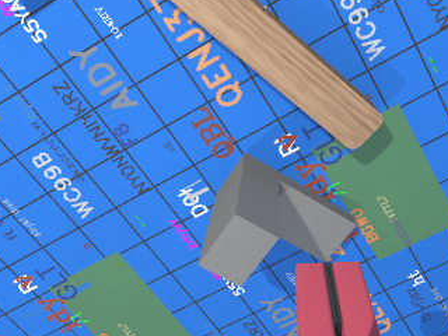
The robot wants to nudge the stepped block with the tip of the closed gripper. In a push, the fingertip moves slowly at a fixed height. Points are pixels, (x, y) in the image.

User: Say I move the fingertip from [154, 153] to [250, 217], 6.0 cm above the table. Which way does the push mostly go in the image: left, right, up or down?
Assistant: right

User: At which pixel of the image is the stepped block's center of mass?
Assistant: [260, 214]

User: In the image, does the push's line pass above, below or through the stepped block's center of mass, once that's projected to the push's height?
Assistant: Above it

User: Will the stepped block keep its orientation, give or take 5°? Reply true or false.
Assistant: false
